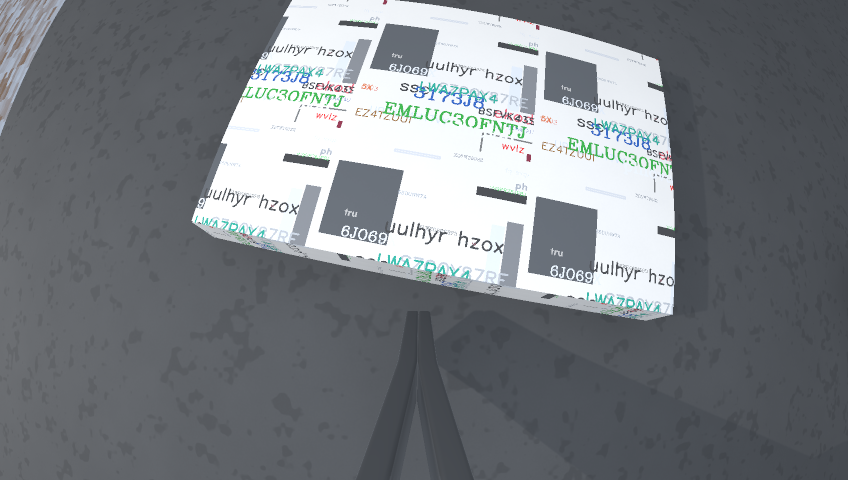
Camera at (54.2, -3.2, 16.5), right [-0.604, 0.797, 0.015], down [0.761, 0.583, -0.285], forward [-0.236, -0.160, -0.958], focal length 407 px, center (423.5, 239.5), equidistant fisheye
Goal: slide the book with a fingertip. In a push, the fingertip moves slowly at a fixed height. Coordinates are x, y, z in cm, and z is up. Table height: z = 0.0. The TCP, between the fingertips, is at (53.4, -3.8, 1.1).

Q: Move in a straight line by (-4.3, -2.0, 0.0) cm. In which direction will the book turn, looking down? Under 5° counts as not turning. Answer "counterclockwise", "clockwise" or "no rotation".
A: no rotation

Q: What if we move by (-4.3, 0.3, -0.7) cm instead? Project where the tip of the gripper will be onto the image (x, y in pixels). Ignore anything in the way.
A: (486, 254)

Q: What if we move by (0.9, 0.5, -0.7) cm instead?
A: (415, 359)
